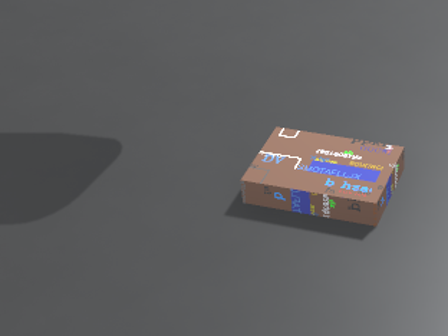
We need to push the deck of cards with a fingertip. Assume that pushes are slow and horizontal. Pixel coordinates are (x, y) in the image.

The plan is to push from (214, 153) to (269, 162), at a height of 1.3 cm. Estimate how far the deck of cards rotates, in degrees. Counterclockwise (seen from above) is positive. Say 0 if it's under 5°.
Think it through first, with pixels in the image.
In the image, it goes mostly right.
The center of mass is at (324, 174). Projected to the push's height, it's at (324, 168).
The push's line passes through the center of mass.
Pushing right, through the center of mass, slides it with almost no turn.
Answer: 0
